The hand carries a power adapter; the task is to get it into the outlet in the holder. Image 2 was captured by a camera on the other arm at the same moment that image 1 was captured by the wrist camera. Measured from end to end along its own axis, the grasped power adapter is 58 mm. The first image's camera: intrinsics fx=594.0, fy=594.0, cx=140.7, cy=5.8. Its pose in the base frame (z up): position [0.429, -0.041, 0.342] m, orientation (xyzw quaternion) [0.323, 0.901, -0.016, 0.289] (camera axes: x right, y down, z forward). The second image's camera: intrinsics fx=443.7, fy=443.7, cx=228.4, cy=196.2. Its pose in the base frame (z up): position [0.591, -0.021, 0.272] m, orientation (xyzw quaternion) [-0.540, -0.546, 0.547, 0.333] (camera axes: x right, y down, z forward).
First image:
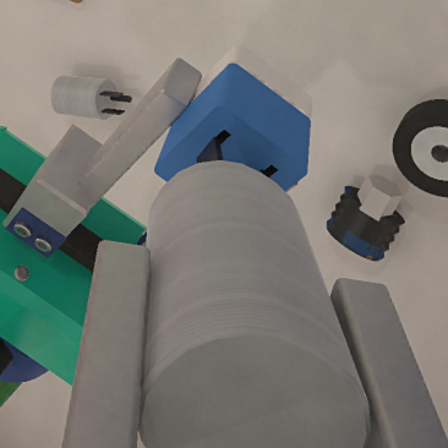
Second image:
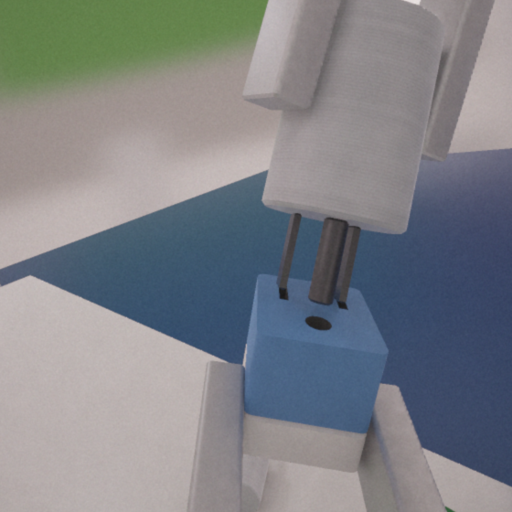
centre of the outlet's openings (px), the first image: (227, 170)
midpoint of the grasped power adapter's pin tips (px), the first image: (217, 181)
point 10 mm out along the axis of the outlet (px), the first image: (219, 203)
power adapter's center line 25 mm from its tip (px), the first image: (228, 255)
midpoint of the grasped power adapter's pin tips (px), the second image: (313, 297)
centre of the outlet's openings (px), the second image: (314, 308)
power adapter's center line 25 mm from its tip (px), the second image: (338, 178)
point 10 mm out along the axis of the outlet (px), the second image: (324, 264)
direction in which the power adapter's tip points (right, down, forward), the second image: [-0.22, 0.97, -0.06]
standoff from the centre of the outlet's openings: 3.1 mm
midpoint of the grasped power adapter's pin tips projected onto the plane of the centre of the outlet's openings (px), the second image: (311, 311)
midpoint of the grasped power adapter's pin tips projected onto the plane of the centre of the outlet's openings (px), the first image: (219, 172)
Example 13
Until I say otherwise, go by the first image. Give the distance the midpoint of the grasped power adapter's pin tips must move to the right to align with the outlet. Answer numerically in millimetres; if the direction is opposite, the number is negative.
1.5
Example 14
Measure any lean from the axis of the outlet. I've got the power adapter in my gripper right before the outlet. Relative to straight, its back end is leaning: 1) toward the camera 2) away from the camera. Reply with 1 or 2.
1
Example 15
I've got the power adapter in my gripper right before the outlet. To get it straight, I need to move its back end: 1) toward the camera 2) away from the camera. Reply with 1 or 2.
2
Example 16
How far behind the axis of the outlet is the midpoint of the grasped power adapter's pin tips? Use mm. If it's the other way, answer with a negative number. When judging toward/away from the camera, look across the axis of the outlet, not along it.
1.0
